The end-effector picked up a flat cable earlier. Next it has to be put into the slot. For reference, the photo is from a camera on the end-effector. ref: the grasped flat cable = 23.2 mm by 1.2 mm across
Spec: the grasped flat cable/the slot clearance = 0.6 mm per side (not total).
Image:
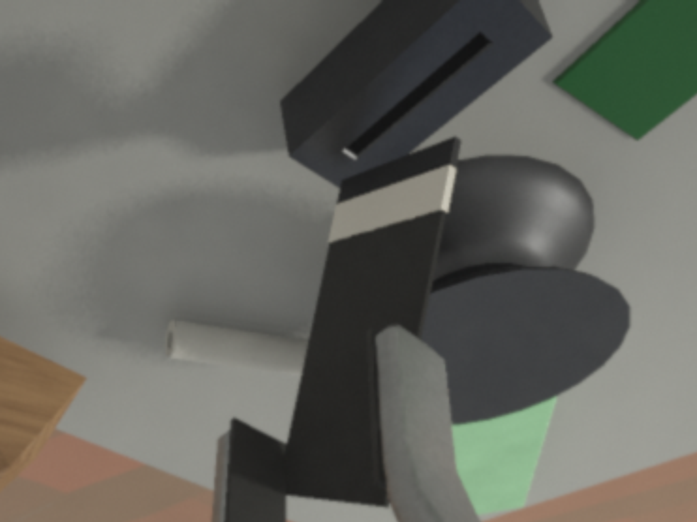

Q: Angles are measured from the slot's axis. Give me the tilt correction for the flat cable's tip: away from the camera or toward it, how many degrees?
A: Away from the camera, 13°

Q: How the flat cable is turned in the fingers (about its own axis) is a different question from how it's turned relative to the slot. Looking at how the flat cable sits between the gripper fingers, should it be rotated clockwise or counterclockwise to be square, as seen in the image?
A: Clockwise

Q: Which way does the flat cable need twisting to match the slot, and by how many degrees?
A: Clockwise, 6°

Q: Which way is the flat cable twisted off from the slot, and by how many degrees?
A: Counterclockwise, 6°

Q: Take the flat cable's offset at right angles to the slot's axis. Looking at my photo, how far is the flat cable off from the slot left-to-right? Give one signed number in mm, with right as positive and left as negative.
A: -4 mm

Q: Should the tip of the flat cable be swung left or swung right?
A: It should be swung left.

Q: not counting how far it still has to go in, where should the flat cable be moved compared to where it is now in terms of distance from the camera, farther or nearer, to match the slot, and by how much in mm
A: nearer, 3 mm

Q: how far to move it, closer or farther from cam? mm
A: closer, 3 mm

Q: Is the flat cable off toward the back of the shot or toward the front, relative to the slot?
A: Toward the back
